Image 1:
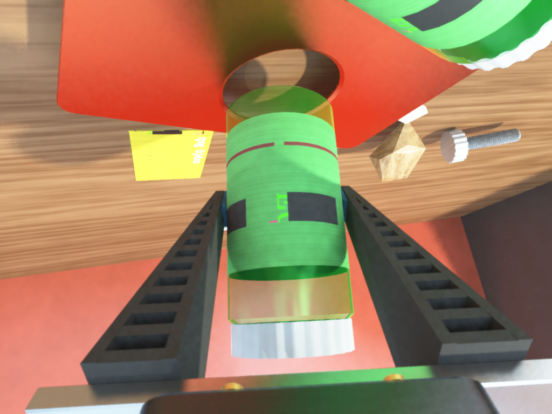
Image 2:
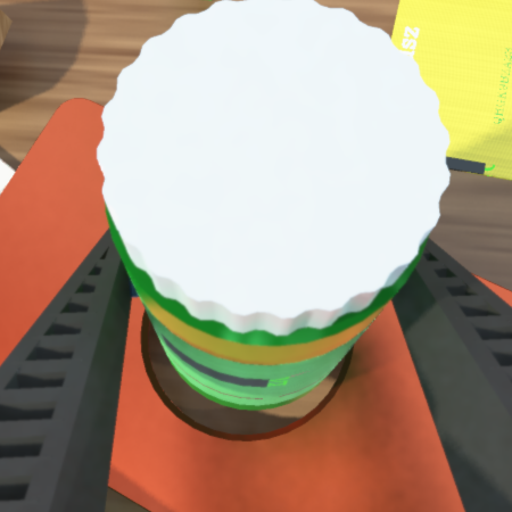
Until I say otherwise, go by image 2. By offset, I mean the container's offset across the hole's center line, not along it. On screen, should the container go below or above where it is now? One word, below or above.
below
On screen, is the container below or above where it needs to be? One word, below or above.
above
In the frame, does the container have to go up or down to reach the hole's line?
It has to go down in the frame.
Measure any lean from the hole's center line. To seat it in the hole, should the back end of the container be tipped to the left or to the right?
left
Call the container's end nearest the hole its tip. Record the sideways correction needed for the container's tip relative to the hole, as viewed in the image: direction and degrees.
Right, 7°
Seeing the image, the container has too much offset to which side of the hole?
The right
